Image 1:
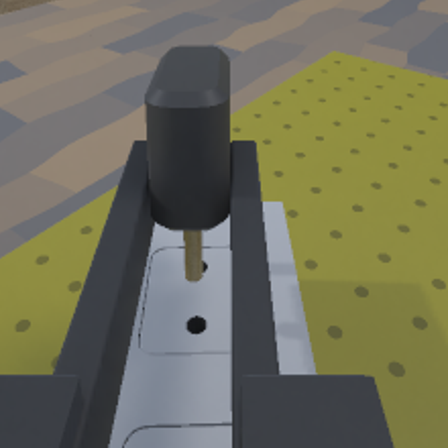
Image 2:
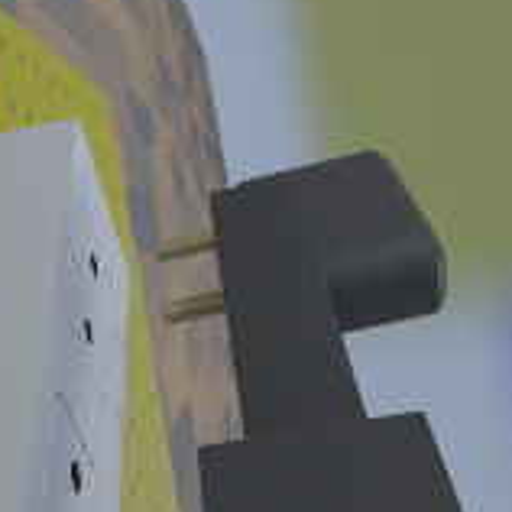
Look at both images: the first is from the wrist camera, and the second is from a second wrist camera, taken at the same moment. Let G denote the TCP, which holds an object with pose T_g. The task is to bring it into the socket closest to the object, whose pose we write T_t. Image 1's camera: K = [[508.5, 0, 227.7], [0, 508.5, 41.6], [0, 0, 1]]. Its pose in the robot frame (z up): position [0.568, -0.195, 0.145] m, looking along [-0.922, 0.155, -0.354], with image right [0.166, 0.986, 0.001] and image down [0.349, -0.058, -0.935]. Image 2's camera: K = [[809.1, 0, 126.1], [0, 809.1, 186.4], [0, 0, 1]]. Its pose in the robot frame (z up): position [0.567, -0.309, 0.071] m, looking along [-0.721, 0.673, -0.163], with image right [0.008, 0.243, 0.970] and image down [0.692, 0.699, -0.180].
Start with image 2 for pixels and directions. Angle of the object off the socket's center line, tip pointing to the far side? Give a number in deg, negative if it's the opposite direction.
-4
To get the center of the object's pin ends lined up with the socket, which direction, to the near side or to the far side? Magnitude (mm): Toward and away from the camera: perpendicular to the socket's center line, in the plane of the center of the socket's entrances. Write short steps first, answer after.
Image 2: tip at x=158, y=282, socket at x=91, y=297
Image 1: tip at x=196, y=251, socket at x=197, y=294
Let g be the gap along the axis, d the offset away from image 2's camera, and s the offset downward in image 2
s ≈ -0.6 mm
In image 2 it looks 13.5 mm out along the axis: 0.97 g + 0.23 d = 13.5
In image 1 it looks 0.0 mm across the axis (right is positive): 0.71 d + 0.7 s = 0.0
Solving: g = 13.8 mm, d = 0.6 mm
Answer: near side, 0.6 mm
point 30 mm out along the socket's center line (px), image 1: x=195, y=201
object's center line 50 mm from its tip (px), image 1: x=191, y=69
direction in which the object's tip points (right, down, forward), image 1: [0.01, 0.96, 0.27]
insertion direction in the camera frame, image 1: [0.00, 0.94, 0.35]
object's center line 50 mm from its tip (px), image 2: x=409, y=224
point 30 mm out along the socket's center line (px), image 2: x=239, y=272
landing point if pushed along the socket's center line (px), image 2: x=91, y=293
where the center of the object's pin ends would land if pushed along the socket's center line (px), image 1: x=197, y=291
